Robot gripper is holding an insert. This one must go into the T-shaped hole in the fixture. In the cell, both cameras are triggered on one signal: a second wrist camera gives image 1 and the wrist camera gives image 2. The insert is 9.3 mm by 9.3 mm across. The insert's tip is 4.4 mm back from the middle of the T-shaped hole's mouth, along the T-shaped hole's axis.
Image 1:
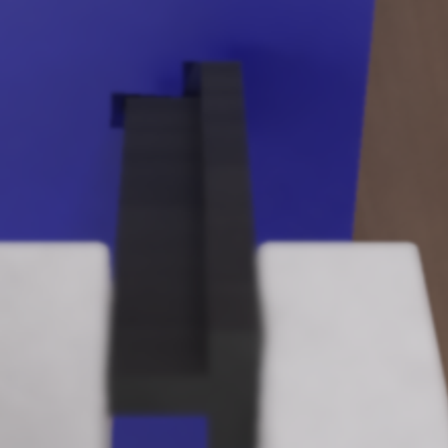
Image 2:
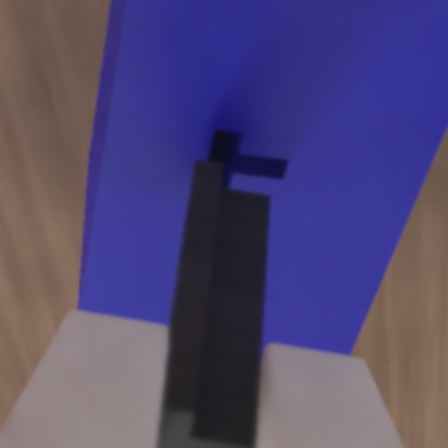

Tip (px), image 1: (183, 114)
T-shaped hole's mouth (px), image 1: (165, 113)
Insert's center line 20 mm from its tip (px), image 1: (183, 236)
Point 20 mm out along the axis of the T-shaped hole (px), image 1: (131, 201)
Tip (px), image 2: (229, 198)
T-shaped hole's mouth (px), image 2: (246, 165)
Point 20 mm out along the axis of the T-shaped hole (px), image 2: (255, 290)
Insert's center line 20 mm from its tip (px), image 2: (217, 312)
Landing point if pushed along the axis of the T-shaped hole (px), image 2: (227, 173)
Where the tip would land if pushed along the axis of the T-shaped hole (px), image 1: (189, 97)
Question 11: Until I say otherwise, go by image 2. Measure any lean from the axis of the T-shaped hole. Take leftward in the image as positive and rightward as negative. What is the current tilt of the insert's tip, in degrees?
-5.1°
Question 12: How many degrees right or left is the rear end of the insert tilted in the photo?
5.1° left.
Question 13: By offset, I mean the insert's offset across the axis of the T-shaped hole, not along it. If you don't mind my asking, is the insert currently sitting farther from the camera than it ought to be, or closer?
farther
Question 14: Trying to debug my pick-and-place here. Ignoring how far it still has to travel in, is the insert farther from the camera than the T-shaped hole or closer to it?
Farther
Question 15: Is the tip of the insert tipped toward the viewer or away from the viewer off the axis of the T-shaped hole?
Away
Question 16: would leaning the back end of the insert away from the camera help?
yes
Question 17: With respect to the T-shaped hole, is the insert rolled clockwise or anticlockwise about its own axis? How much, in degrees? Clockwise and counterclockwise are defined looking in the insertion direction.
1.4 deg anticlockwise
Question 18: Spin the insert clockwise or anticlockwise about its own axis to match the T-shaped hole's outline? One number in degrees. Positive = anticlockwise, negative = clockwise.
-1.4
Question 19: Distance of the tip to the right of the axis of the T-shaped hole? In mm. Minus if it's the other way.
-2.3
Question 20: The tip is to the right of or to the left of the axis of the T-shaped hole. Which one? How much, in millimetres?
2.3 mm left
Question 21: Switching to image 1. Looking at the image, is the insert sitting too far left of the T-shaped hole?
No
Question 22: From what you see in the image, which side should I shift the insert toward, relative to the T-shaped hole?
The left
